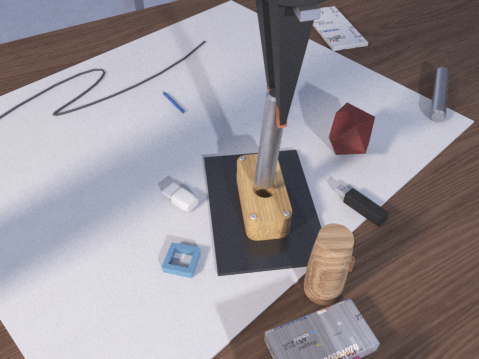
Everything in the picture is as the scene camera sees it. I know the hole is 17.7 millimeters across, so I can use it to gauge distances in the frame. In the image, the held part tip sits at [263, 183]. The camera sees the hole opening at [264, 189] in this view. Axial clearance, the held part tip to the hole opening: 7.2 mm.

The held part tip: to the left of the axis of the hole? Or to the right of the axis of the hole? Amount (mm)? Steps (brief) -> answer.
Leading end at [263, 183], hole at [264, 189]
Gap along the axis ≈ 7.2 mm
Pushed straight in, it lands at [263, 189]
Its miss has a component of 1.7 px to the left
Scale that way ≈ 1.12 px/mm
Offset = 1.7 / 1.12 = 1.5 mm
So: 1.5 mm left

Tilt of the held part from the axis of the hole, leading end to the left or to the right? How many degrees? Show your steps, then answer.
Leading end at [263, 183]
50 mm back along its center line: [270, 140]
If it were straight, that would be at [266, 141]
The difference has a component of 3.7 px to the right
At about 1.24 px/mm, that's 3.7 / 1.24 = 3.0 mm
Its back end leans asin(3.0 / 50) = 3° that way, so its leading end points to the left
So: 3° left
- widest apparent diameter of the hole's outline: 20 px
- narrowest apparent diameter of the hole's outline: 14 px
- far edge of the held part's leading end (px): [263, 178]
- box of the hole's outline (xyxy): [254, 181, 274, 196]
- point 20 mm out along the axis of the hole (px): [266, 173]
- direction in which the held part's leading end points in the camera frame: [-0.07, 0.70, 0.71]
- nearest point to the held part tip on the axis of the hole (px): [265, 183]
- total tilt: 4°
